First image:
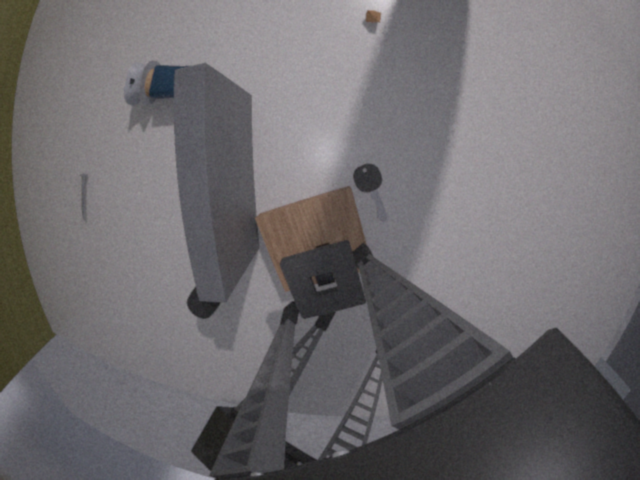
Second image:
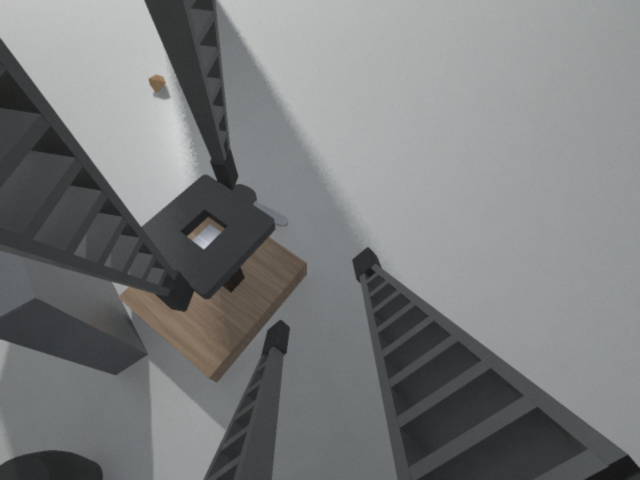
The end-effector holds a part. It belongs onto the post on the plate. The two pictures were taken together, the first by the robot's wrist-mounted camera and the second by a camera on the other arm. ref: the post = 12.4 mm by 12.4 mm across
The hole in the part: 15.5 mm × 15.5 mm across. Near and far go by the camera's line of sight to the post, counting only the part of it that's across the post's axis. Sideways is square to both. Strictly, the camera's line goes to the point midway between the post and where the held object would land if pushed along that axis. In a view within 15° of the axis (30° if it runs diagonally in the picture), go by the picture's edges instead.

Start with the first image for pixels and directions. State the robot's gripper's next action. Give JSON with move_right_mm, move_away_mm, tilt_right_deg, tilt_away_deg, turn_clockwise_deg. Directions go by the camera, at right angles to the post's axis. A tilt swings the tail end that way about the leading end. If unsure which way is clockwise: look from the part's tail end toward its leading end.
{"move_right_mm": 0.0, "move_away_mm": 0.1, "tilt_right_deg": 0, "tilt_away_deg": 0, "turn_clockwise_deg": 0}
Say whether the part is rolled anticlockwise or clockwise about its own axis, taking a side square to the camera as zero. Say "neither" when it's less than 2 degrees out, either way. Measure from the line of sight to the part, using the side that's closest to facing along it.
Anticlockwise
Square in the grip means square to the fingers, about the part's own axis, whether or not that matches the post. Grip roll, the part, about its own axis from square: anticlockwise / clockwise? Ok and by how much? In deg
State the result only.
Clockwise, 26 degrees
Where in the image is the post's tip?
(324, 277)
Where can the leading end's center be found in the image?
(324, 279)
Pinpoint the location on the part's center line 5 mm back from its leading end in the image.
(324, 282)
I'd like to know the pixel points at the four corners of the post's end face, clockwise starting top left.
(313, 272), (330, 267), (335, 282), (318, 287)
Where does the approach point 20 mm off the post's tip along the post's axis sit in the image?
(324, 292)
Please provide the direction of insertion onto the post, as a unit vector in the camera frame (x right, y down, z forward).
[0.00, -0.34, 0.94]
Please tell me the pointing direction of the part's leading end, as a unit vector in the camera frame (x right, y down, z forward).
[0.00, -0.34, 0.94]
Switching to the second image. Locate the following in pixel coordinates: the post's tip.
(209, 239)
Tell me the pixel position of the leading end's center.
(208, 235)
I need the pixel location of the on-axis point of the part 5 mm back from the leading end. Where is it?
(205, 230)
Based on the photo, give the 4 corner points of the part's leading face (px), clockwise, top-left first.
(135, 244), (208, 181), (277, 227), (207, 302)
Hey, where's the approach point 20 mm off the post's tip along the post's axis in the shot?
(198, 216)
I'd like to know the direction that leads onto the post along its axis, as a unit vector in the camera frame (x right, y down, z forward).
[-0.02, 0.49, 0.87]
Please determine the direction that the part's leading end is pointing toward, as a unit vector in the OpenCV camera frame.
[-0.02, 0.49, 0.87]
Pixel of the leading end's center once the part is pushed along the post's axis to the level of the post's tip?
(209, 238)
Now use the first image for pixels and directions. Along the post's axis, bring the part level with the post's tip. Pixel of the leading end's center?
(324, 277)
